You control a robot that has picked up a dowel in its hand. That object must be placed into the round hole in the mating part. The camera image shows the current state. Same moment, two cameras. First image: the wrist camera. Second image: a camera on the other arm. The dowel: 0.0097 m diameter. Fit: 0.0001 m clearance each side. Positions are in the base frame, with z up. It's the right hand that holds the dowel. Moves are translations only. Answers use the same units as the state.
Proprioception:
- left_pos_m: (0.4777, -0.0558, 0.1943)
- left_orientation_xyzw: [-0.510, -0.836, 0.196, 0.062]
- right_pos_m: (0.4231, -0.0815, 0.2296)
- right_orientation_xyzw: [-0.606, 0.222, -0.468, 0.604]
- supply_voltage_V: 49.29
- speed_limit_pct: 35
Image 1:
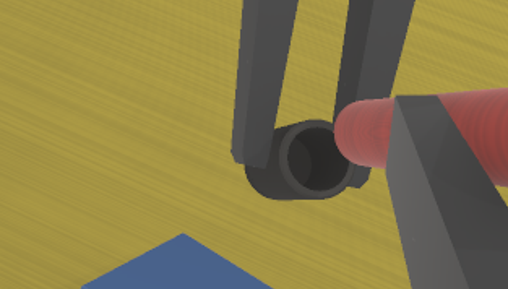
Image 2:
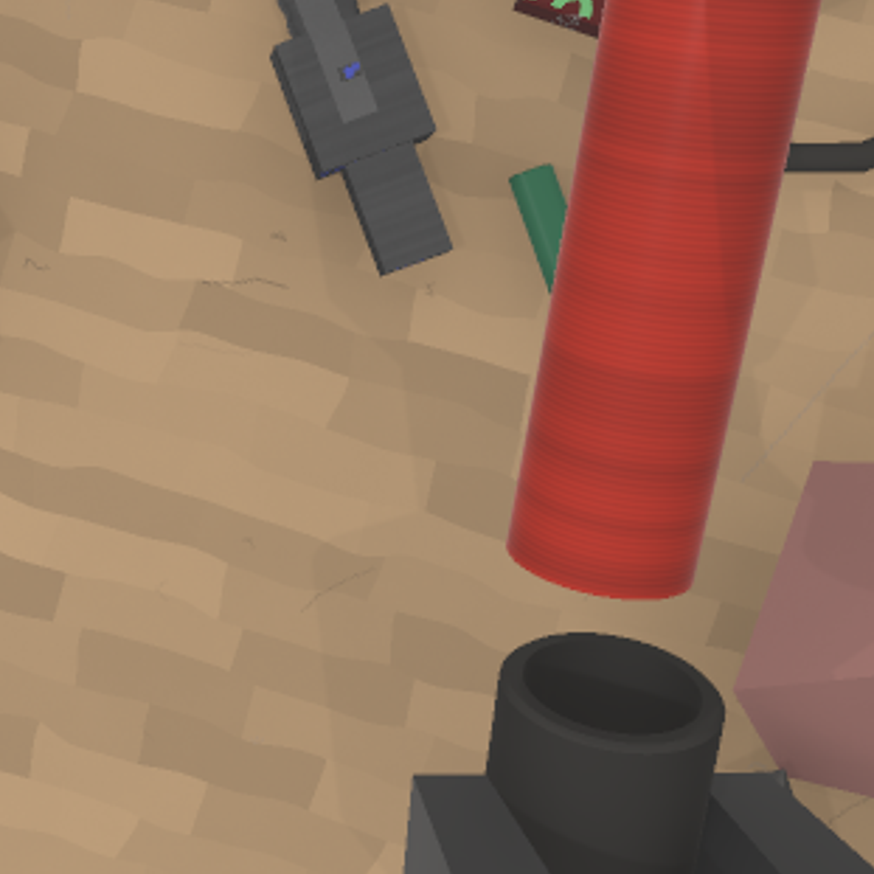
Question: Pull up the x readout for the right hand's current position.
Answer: 0.4231 m
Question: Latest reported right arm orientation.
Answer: [-0.606, 0.222, -0.468, 0.604]
